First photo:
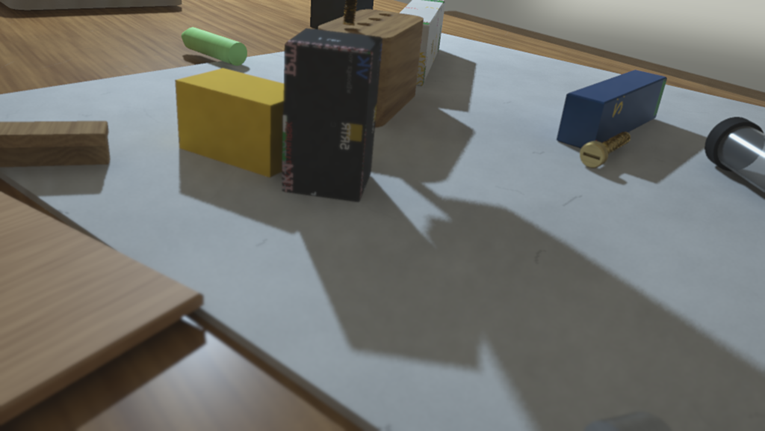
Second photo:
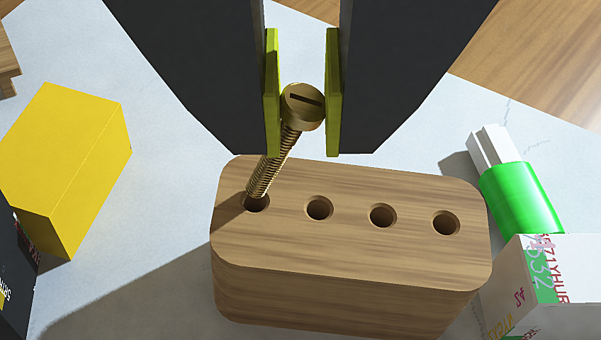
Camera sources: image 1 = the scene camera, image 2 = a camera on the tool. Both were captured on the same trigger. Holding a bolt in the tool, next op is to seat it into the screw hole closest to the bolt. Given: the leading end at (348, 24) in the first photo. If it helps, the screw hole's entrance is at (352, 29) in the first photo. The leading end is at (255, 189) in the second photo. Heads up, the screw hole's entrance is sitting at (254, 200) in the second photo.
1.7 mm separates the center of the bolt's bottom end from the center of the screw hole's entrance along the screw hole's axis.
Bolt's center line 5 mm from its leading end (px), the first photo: (350, 11)
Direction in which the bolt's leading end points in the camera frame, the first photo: [-0.13, 0.97, 0.20]
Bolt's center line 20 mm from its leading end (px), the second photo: (283, 139)
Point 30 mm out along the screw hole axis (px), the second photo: (258, 118)
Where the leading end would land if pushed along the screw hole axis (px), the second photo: (255, 193)
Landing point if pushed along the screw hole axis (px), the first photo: (348, 29)

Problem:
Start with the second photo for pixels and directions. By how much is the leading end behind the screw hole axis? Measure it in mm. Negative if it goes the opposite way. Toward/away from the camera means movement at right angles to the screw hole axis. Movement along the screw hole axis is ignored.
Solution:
+2

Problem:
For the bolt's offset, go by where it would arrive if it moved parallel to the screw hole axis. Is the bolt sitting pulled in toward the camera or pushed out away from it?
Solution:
Pushed out away from the camera, 2 mm.

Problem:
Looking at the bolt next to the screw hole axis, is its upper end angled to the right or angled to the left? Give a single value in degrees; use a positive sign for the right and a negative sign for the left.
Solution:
+15

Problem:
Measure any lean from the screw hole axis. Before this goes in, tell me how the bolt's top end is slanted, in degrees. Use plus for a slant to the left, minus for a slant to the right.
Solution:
-15°

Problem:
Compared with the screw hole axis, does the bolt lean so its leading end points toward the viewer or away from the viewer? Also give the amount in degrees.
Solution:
1° toward

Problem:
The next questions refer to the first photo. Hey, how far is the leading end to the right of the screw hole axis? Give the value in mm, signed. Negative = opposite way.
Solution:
-2

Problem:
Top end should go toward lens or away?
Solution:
toward

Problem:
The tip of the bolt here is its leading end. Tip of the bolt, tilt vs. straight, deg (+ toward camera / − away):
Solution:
15°
